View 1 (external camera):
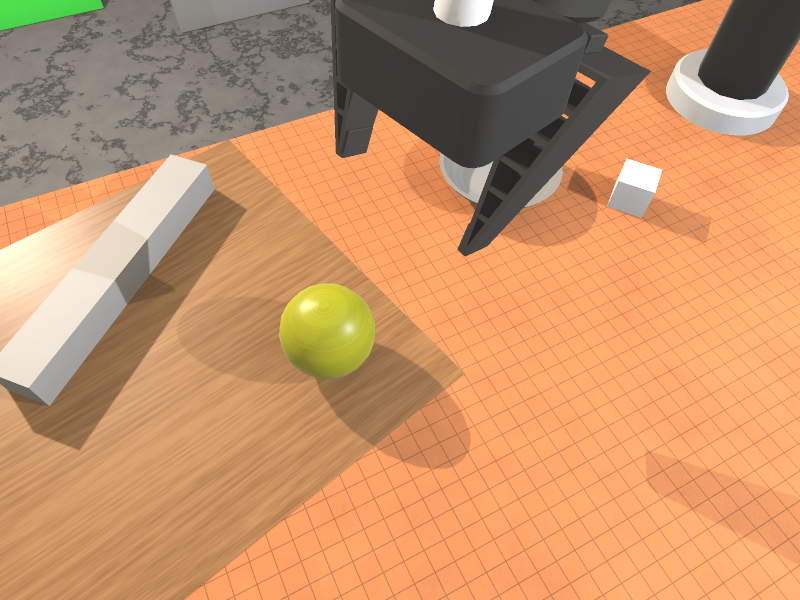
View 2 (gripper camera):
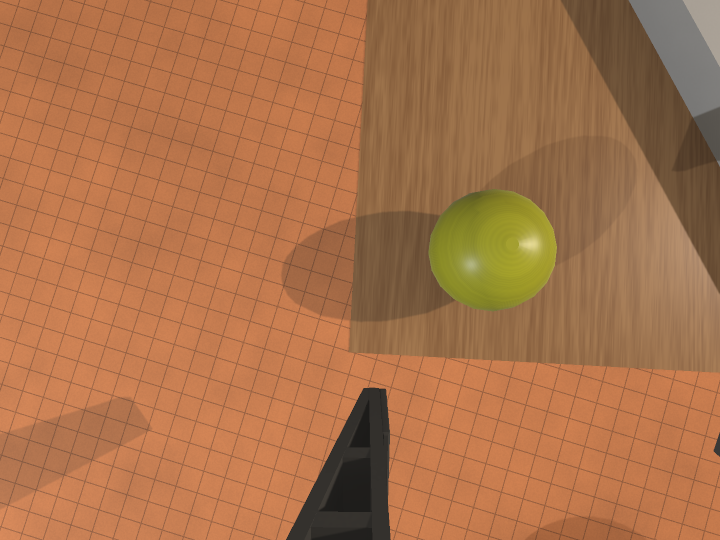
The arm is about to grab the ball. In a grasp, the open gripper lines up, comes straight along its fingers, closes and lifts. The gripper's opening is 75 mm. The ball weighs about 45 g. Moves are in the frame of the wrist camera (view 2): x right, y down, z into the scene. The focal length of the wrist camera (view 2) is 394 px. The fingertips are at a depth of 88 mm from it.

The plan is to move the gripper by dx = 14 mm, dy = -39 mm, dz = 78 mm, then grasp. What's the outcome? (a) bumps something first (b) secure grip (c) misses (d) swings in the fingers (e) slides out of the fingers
b
